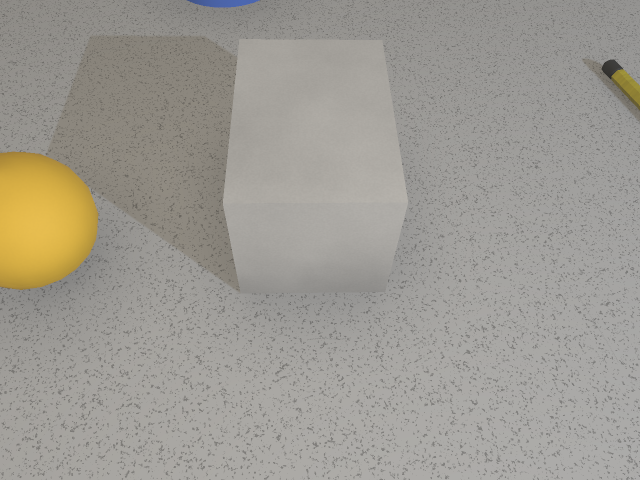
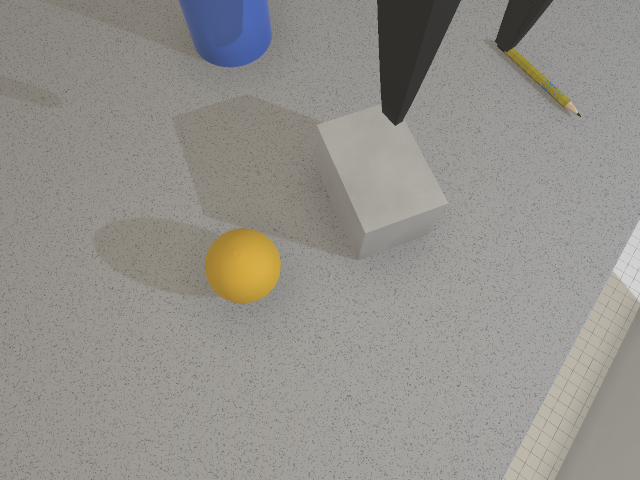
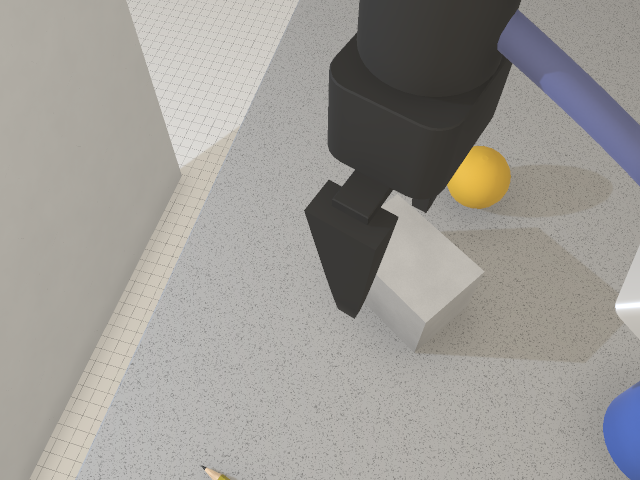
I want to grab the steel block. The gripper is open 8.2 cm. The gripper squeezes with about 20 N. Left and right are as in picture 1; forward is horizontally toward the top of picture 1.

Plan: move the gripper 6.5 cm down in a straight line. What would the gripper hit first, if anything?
The steel block
